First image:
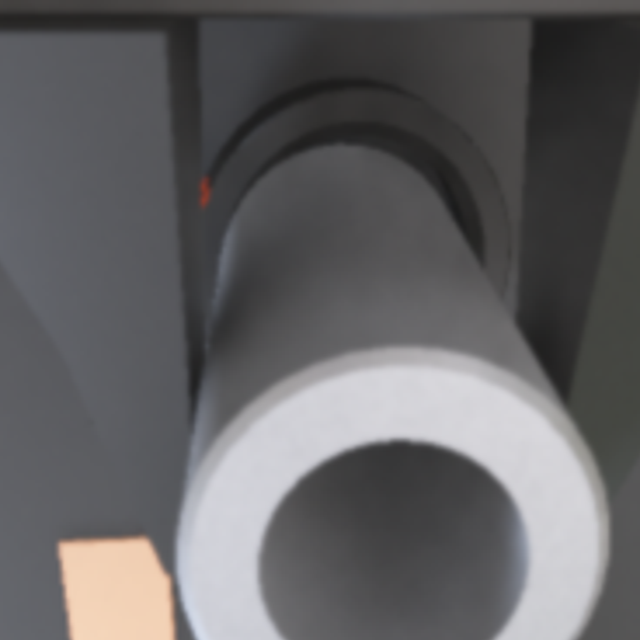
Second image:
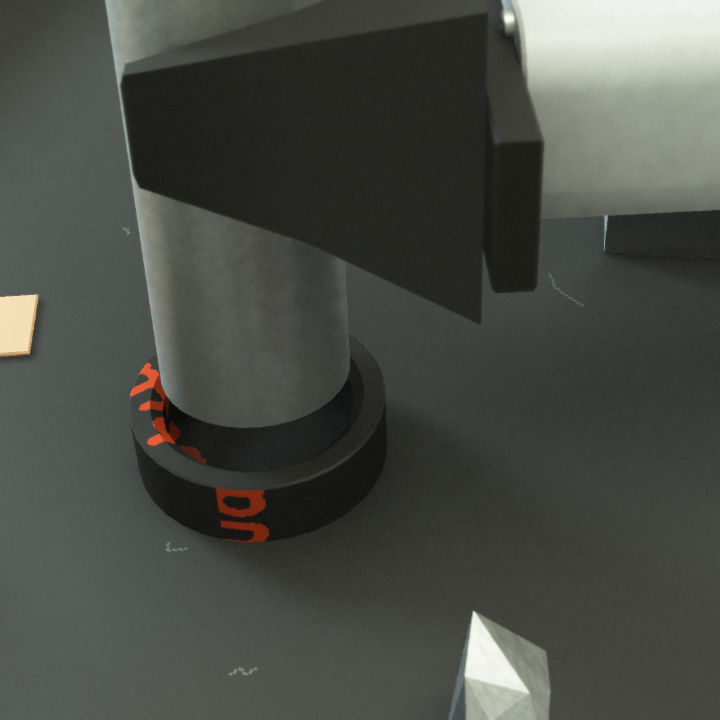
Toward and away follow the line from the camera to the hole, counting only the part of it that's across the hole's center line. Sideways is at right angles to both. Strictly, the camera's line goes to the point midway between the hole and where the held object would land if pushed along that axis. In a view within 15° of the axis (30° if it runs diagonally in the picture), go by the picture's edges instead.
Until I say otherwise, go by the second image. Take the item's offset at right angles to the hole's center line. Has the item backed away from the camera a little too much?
Yes

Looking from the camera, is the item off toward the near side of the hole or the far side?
Far side

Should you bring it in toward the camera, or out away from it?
In toward the camera

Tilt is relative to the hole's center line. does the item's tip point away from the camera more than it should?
no

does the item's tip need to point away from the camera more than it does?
yes

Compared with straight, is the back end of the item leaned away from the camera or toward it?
Away from the camera
